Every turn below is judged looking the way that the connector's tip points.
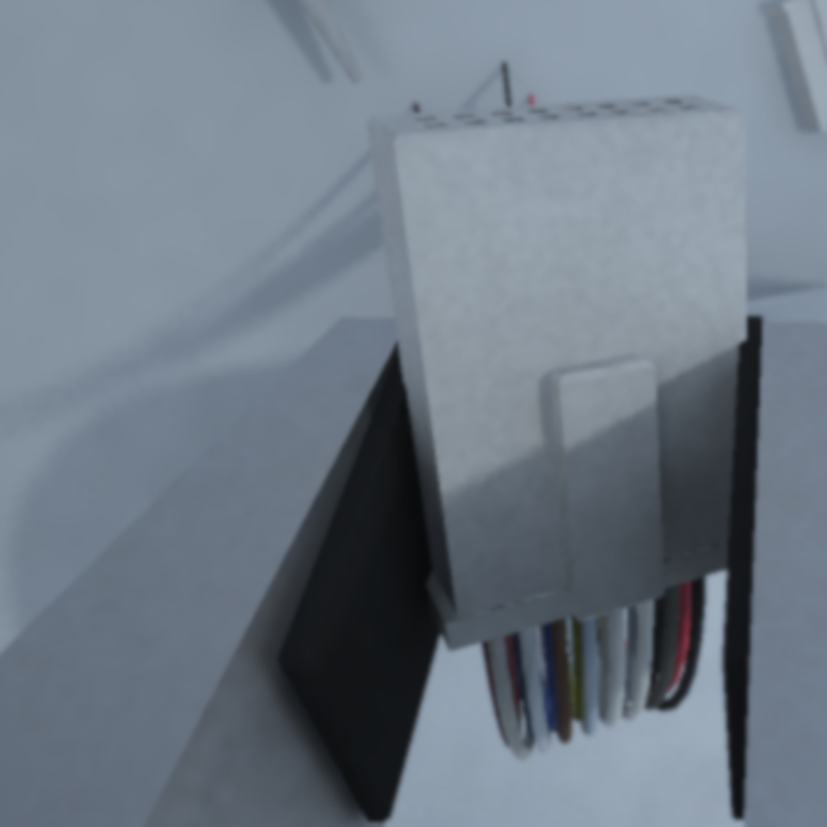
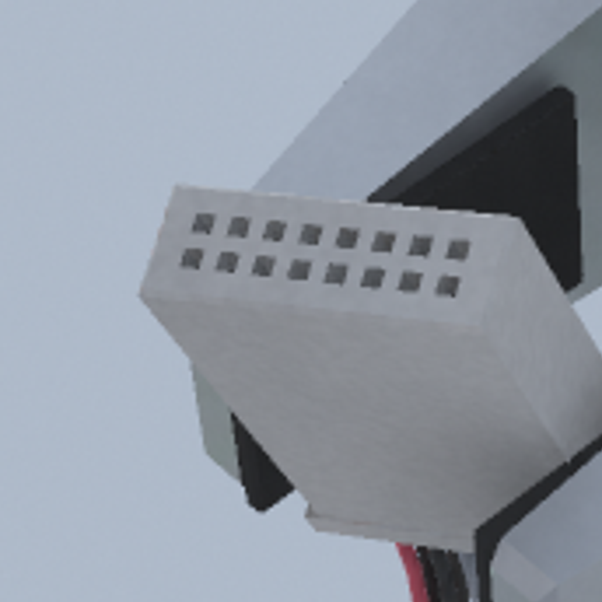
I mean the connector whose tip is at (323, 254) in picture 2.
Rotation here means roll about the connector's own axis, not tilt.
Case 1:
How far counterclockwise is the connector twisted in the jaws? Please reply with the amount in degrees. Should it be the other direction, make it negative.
-29.8

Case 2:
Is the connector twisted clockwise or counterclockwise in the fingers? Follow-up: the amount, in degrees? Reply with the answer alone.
29.8° clockwise
